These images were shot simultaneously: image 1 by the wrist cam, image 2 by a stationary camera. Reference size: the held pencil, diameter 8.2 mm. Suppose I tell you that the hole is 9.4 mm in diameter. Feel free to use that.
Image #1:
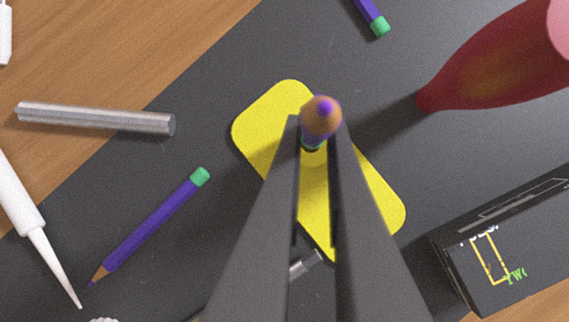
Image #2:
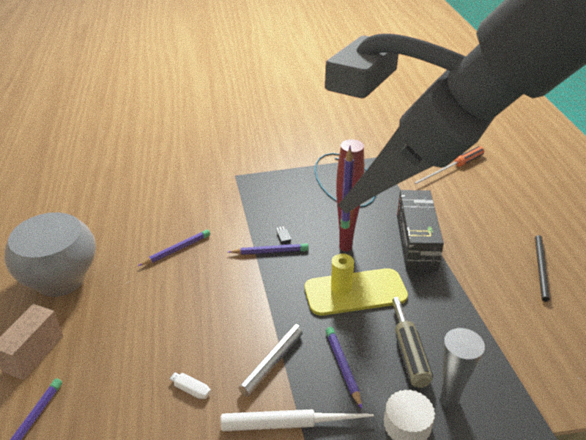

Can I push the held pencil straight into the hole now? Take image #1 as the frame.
Yes. It's lined up and straight, so slide it straight in.
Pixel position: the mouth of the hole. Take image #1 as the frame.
(310, 142)
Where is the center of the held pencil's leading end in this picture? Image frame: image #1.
(312, 137)
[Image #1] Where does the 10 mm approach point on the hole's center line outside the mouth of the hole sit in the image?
(311, 141)
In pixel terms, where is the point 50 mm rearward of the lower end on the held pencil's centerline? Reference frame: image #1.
(317, 127)
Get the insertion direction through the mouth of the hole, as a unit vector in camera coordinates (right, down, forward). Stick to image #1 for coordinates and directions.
[0.05, 0.00, 1.00]
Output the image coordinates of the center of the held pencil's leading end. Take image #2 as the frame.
(344, 226)
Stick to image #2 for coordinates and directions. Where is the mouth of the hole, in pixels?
(342, 261)
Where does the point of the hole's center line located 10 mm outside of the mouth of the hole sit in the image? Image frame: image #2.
(343, 253)
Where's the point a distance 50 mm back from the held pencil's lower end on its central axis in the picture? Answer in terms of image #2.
(347, 184)
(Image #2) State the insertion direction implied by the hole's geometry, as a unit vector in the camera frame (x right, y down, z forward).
[0.00, 0.78, 0.62]
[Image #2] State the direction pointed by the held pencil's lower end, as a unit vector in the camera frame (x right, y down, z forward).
[0.00, 0.78, 0.62]
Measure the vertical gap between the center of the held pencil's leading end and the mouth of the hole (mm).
45 mm
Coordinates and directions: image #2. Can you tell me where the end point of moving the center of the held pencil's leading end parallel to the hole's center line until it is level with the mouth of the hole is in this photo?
(342, 261)
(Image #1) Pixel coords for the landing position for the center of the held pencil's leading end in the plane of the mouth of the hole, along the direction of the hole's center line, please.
(310, 142)
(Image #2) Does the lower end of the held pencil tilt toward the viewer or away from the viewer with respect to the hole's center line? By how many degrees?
0°
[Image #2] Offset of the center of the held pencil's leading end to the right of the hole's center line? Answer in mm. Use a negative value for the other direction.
0
